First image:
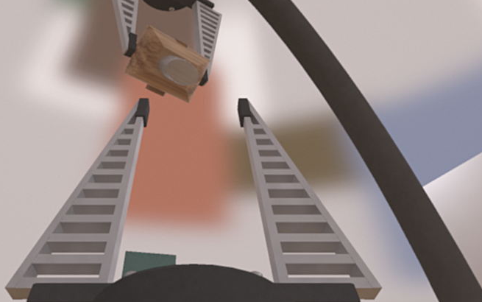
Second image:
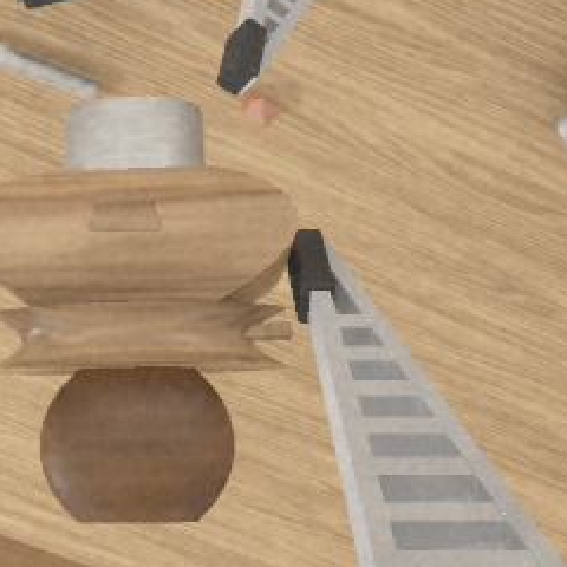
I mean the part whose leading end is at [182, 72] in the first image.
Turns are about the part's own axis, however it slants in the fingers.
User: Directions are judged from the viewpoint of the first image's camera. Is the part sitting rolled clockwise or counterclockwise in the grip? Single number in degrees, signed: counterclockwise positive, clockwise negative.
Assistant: -5

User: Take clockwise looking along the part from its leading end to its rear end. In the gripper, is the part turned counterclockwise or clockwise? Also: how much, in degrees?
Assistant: Clockwise, 5°

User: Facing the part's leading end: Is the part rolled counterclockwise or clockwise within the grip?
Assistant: Clockwise

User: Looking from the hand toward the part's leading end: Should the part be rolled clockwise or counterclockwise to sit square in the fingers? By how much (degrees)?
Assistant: Clockwise, 5°
